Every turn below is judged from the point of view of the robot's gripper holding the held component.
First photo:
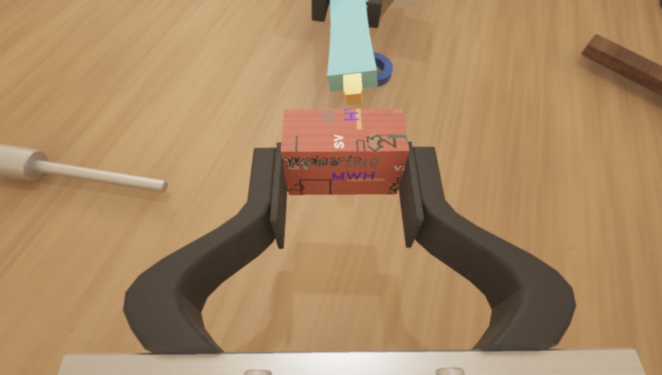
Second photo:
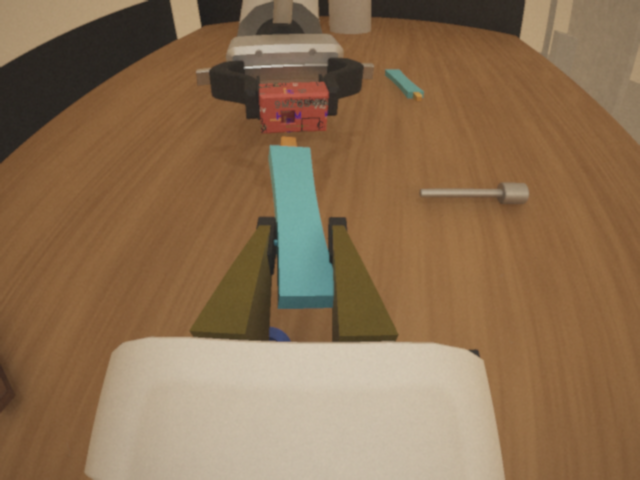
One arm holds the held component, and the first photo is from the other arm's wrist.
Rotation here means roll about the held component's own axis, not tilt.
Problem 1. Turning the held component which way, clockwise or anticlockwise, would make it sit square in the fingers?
Anticlockwise

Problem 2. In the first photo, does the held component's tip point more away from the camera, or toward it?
Toward
